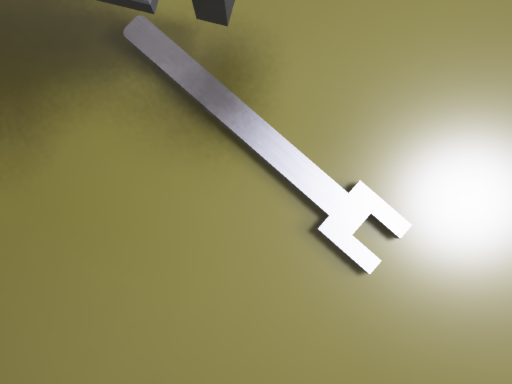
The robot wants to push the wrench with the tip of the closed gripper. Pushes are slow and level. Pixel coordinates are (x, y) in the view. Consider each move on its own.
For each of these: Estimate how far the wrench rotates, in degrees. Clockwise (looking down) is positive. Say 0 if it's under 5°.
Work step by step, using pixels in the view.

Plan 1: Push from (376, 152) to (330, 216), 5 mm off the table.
Center of mass: (269, 145)
Looking along the push, its line passes 52 mm left of the center of mass.
Pushing on the left turns it clockwise.
Answer: 19

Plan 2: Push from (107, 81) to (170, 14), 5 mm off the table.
Center of mass: (269, 145)
Looking along the push, its line passes 94 mm left of the center of mass.
Pushing on the left turns it clockwise.
Answer: 17

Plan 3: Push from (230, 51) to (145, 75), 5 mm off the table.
Center of mass: (269, 145)
Looking along the push, its line passes 60 mm right of the center of mass.
Pushing on the right turns it counterclockwise.
Answer: -17
